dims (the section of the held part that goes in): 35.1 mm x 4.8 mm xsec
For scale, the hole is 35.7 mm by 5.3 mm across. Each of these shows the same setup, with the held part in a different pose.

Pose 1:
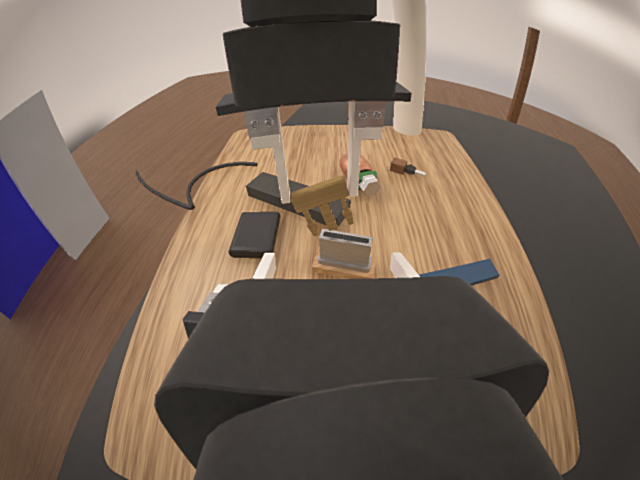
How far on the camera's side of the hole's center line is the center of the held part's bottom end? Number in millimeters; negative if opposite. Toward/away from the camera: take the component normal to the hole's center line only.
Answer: -3.4
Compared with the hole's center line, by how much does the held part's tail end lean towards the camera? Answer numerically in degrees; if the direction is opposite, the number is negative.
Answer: -5.2
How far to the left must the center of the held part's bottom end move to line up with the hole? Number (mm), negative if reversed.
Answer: -9.8

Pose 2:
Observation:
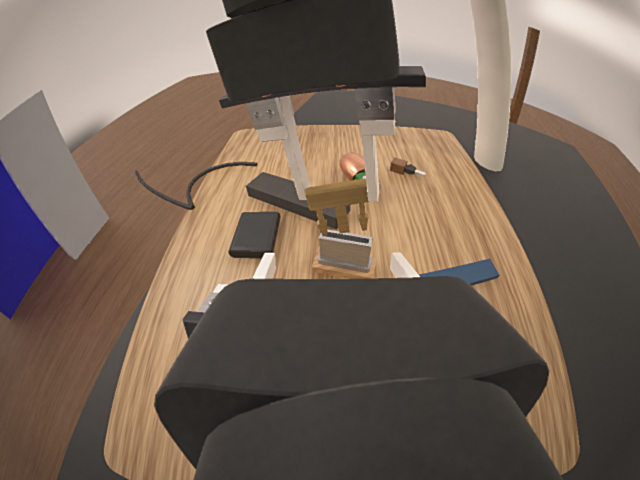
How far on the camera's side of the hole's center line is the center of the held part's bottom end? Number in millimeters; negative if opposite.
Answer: +7.8
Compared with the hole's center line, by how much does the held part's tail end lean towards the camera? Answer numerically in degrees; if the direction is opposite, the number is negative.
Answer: -1.8
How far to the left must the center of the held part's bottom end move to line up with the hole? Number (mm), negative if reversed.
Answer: -1.3

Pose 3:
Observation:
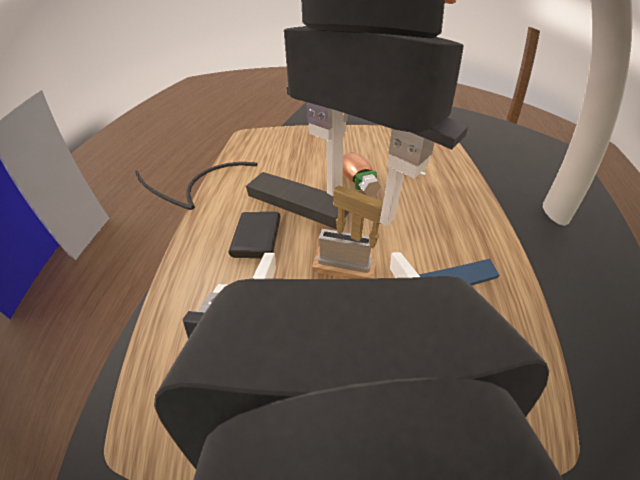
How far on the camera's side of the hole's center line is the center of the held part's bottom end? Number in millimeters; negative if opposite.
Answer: +1.2
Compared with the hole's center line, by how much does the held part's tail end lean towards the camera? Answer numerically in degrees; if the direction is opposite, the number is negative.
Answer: -4.8
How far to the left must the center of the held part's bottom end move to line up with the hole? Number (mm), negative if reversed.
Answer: +7.8

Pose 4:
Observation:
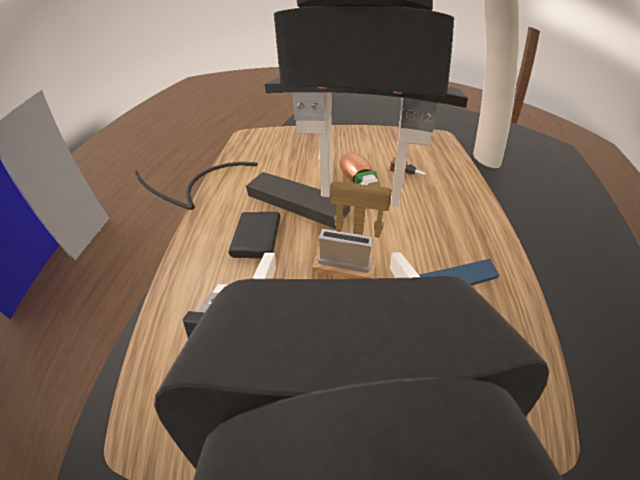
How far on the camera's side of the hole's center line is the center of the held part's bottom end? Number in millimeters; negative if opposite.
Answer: +4.0
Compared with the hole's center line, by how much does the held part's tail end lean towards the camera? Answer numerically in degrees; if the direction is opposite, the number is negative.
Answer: -4.6
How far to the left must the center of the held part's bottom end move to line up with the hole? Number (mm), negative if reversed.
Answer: +8.9

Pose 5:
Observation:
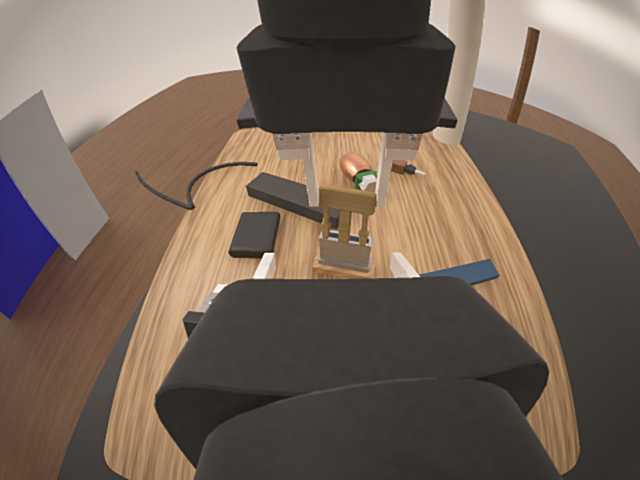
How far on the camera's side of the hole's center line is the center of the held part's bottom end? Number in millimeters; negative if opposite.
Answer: +10.8
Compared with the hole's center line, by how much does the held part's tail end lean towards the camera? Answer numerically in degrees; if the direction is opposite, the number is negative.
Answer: -21.3
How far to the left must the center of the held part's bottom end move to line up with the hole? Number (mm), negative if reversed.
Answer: -1.5
